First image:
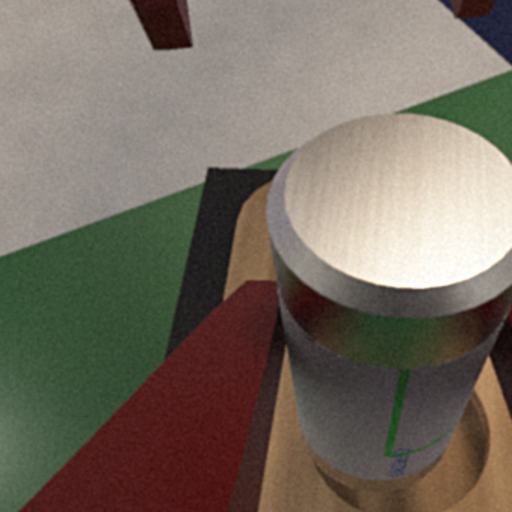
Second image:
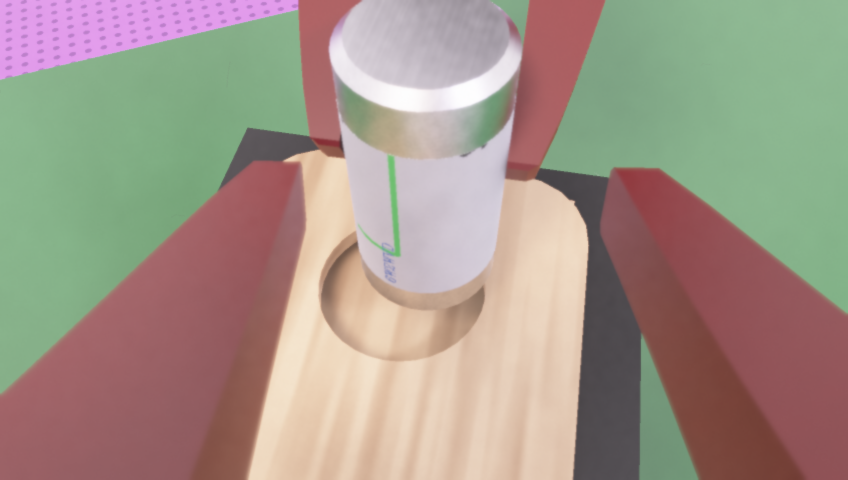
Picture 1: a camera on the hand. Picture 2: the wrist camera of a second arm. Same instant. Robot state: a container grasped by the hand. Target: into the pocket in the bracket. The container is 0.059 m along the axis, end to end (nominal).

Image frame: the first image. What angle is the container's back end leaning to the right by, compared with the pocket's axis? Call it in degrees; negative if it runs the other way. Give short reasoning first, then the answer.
Lower end at (375, 421)
50 mm back along its center line: (397, 247)
If it were straight, that would be at (397, 247)
The difference has a component of 0.0 px to the left
At about 8.78 px/mm, that's 0.0 / 8.78 = 0.0 mm
Its back end leans asin(0.0 / 50) = 0° that way
Final answer: 0
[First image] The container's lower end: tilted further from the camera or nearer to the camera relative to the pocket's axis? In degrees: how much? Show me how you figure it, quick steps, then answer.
If it were straight, the container would be seen about 23° from end-on
It's seen about 23° from end-on
Its back end leans 23 - 23 = 0°
Final answer: 0 degrees
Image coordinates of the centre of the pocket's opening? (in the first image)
(399, 428)
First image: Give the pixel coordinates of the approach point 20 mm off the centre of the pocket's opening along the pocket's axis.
(408, 383)
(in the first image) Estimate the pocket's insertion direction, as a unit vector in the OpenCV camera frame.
[-0.03, 0.51, 0.86]
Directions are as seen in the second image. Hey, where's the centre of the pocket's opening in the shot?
(402, 284)
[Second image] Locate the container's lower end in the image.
(427, 257)
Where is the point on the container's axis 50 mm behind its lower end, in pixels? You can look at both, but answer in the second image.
(425, 78)
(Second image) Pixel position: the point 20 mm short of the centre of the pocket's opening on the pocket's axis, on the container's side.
(398, 232)
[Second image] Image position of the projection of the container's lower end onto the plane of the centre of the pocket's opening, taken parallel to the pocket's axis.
(427, 278)
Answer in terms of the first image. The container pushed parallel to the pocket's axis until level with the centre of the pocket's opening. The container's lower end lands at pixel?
(373, 438)
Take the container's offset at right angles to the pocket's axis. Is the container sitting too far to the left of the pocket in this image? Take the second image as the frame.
No
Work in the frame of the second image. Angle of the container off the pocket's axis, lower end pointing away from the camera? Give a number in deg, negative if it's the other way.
0
